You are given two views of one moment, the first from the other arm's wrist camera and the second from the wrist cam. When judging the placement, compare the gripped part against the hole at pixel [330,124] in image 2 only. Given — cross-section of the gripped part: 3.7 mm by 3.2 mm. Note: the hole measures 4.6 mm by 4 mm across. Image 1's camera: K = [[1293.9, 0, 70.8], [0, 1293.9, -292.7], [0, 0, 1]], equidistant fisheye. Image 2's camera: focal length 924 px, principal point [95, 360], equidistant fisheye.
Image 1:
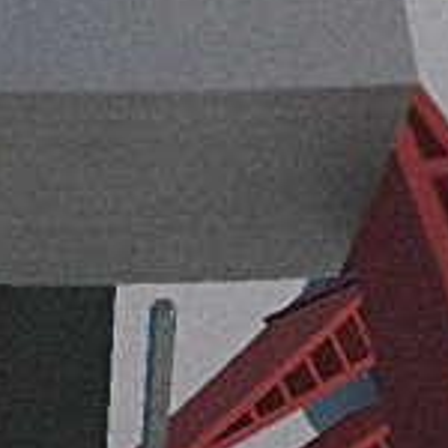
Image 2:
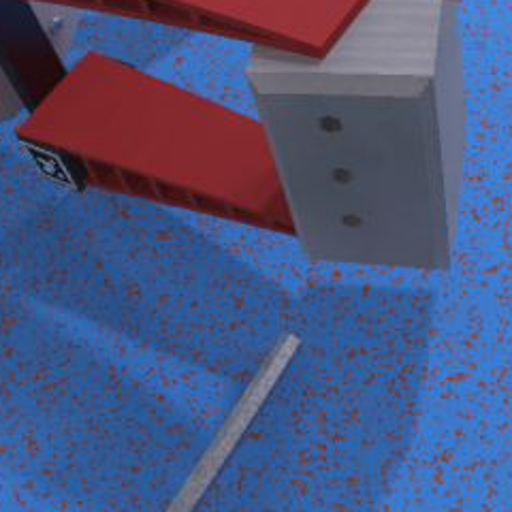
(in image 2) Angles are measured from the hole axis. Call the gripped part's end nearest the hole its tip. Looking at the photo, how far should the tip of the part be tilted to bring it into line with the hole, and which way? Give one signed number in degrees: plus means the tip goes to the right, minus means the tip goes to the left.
-18°

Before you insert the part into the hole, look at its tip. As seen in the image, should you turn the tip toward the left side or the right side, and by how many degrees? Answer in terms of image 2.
The left side, 18 degrees

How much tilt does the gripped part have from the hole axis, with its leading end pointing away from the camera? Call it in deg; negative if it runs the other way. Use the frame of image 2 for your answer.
-5

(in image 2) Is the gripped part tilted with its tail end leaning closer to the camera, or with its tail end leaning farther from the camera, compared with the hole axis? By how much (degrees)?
farther, 5 degrees

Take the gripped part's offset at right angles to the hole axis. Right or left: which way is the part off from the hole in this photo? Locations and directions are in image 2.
It's off to the right.

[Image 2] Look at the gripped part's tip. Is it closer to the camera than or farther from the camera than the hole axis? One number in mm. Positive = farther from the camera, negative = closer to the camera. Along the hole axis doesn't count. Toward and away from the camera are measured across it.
4.8
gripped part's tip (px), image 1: [163, 306]
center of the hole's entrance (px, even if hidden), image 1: [231, 180]
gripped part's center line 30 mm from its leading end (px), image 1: [154, 429]
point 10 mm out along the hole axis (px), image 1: [222, 218]
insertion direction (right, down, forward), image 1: [0.00, -0.74, -0.67]
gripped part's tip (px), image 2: [293, 338]
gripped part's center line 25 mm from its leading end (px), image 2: [205, 475]
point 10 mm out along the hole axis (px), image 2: [320, 170]
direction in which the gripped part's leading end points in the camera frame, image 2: [0.56, -0.80, 0.22]
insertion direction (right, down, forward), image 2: [0.30, -0.88, 0.38]
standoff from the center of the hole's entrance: 38.7 mm
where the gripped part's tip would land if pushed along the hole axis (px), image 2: [337, 144]
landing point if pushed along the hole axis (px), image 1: [184, 178]
